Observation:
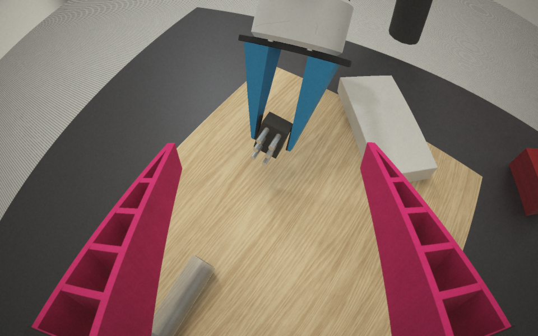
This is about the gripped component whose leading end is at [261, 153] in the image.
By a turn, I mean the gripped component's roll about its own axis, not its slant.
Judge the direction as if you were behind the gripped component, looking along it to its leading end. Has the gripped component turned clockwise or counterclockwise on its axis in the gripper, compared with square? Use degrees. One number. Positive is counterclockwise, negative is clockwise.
14
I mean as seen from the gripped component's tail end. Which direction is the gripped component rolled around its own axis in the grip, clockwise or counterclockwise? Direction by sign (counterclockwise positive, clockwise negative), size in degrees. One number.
14
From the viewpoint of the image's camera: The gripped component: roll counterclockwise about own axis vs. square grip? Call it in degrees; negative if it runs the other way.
-14
